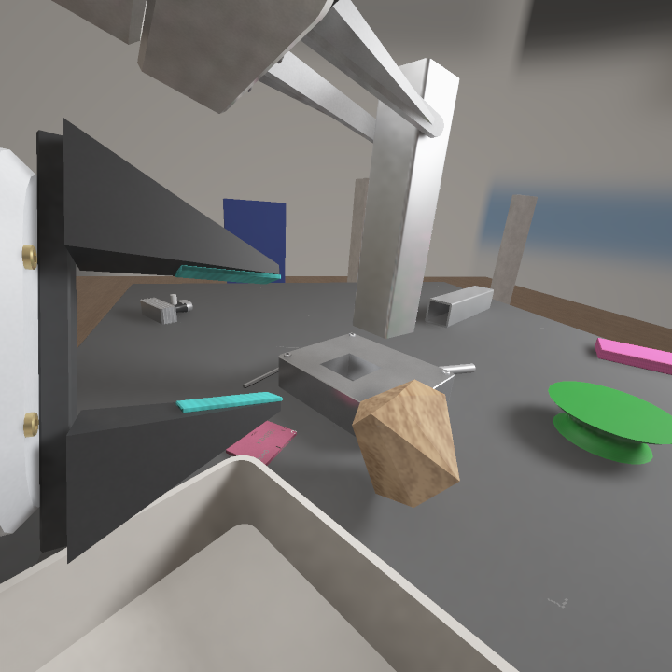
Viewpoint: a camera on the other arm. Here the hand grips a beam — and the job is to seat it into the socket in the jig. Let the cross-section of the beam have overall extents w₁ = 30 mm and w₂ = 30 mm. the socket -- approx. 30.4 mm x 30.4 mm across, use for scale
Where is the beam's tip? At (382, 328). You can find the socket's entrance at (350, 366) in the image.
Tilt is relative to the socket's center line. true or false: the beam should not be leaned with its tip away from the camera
false
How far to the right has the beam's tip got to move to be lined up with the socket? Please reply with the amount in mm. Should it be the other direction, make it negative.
-18.4
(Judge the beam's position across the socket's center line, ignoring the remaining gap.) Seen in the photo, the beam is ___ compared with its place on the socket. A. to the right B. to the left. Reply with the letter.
A
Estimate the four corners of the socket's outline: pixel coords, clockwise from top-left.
(319, 364), (349, 353), (382, 367), (352, 381)
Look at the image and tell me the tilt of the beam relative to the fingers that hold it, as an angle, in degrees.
74°
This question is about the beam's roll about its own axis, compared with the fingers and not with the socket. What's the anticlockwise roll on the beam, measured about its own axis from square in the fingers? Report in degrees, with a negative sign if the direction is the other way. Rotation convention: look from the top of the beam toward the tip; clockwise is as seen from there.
10
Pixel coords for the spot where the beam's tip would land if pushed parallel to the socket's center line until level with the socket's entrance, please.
(377, 367)
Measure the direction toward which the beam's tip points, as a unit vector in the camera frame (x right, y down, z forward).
[-0.09, 0.94, 0.33]
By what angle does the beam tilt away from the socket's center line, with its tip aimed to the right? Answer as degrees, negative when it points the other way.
-1
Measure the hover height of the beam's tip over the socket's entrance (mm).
28.5 mm
